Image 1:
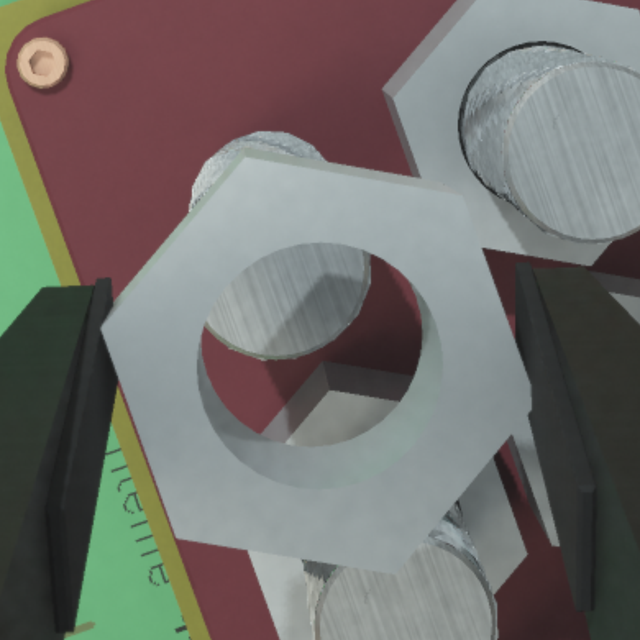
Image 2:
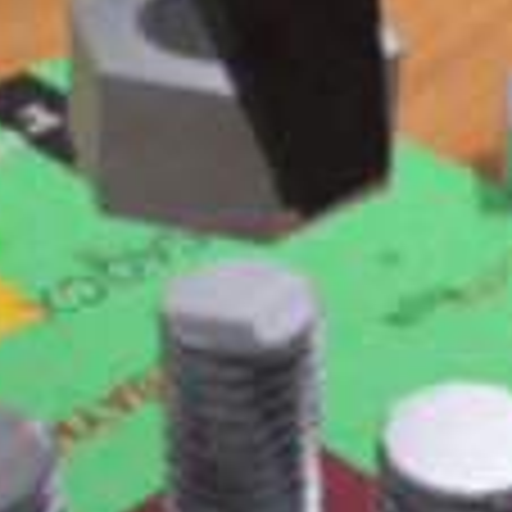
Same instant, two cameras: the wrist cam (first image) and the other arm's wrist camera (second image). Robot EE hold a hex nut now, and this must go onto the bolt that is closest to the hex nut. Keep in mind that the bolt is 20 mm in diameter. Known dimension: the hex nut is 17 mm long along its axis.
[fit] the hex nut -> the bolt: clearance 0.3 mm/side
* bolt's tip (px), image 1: (276, 269)
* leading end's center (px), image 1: (311, 335)
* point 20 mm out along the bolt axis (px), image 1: (282, 304)
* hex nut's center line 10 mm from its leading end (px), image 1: (316, 352)
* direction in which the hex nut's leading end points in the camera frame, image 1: [-0.06, 0.02, 1.00]
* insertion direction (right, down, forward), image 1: [-0.06, -0.03, 1.00]
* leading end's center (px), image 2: (226, 160)
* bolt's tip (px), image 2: (239, 300)
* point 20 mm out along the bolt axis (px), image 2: (238, 154)
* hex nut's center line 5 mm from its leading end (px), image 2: (227, 120)
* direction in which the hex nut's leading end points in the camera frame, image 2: [-0.06, 0.85, 0.52]
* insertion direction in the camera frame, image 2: [-0.02, 0.84, 0.54]
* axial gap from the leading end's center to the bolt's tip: 21.3 mm
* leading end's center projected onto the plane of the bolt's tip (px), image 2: (228, 317)
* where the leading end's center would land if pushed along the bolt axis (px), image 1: (302, 294)
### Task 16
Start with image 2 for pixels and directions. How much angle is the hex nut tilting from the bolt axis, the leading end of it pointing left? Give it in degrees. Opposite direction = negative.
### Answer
+3
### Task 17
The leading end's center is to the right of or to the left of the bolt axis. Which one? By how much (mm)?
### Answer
left, 1.3 mm
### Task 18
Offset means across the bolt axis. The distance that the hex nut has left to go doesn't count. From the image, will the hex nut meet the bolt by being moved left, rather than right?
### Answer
No
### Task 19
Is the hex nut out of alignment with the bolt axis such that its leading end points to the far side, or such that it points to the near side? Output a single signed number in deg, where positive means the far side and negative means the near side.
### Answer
-1
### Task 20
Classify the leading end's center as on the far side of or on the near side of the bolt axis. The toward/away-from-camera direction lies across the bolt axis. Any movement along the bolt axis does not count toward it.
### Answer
near side
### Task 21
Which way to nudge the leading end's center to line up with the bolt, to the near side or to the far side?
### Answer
far side
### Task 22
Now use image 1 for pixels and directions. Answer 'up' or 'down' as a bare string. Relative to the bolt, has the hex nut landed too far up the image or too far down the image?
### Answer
down
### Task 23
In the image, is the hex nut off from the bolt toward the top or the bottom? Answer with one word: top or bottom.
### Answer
bottom
